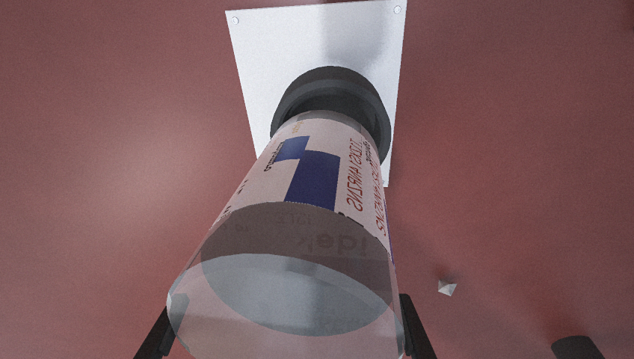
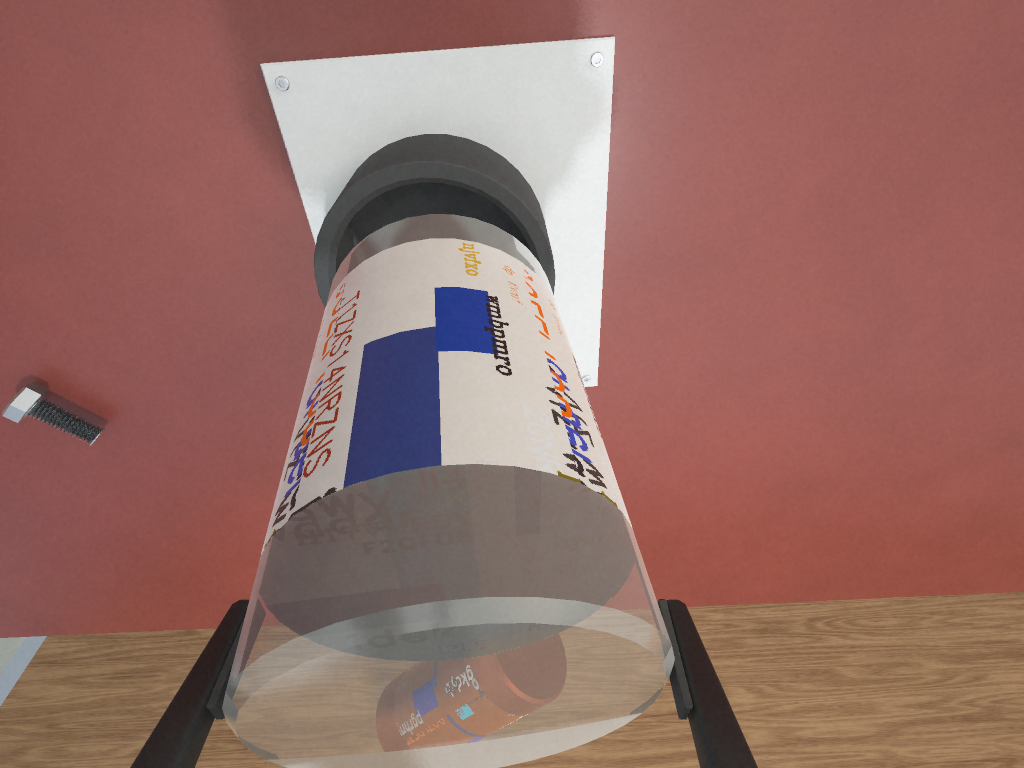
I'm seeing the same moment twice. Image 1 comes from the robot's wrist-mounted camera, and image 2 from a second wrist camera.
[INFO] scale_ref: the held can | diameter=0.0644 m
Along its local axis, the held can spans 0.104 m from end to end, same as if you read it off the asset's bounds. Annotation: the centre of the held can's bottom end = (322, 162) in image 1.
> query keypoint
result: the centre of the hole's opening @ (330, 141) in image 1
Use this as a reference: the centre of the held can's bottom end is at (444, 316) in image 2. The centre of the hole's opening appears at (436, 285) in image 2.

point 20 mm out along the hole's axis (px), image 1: (329, 156)
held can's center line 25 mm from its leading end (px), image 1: (317, 185)
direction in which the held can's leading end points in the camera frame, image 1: [0.12, -0.52, 0.85]
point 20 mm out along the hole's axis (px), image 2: (432, 317)
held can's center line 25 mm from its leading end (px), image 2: (446, 371)
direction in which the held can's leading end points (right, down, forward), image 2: [-0.12, -0.66, 0.74]
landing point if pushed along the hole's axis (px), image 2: (448, 279)
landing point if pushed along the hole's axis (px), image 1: (323, 144)

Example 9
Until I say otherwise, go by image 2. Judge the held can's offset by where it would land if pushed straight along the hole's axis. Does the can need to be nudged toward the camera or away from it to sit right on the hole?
Away from it

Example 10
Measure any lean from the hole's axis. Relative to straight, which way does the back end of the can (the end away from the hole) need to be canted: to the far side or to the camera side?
Camera side

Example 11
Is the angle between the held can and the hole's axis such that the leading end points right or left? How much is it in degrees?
5° left

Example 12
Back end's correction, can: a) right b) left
b
